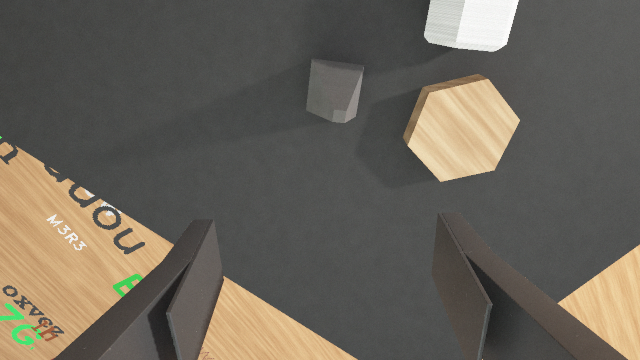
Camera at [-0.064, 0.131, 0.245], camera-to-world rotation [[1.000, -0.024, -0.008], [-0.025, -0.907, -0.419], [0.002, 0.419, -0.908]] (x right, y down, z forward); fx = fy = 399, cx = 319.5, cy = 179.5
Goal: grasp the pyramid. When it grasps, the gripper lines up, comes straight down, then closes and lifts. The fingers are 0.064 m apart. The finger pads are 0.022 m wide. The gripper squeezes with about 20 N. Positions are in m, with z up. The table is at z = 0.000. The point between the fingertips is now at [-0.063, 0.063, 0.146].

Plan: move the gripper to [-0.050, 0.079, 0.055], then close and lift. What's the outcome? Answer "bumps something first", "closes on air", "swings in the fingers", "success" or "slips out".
success

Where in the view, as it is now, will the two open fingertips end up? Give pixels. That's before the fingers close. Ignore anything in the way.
[284, 115] and [416, 111]

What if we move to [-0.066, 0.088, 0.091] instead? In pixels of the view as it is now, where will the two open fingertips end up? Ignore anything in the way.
[234, 118] and [396, 113]

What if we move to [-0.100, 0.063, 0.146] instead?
[97, 253] and [310, 247]

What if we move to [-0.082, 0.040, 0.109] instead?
[201, 245] and [358, 241]

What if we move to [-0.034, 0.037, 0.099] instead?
[318, 236] and [467, 232]
